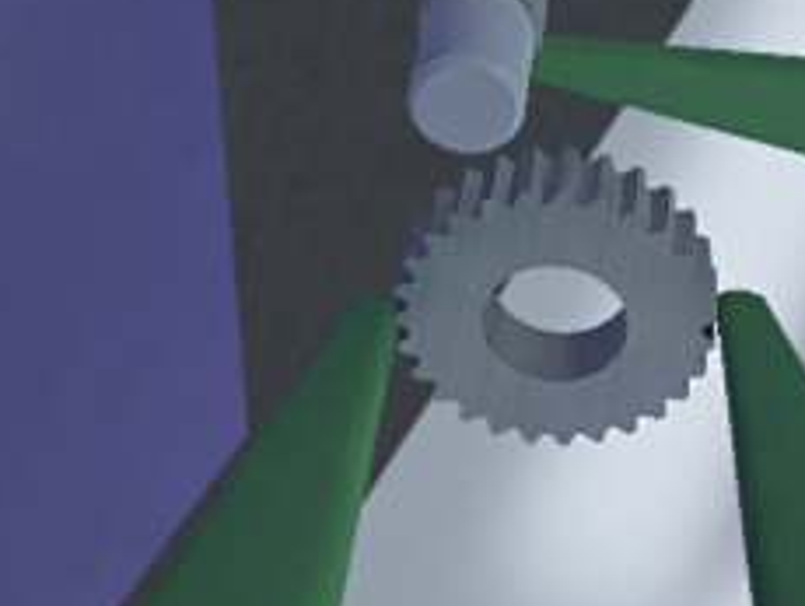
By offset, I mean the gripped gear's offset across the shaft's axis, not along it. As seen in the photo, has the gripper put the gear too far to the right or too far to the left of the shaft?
It has put it too far to the right.
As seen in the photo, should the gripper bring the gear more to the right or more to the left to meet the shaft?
It should bring it more to the left.
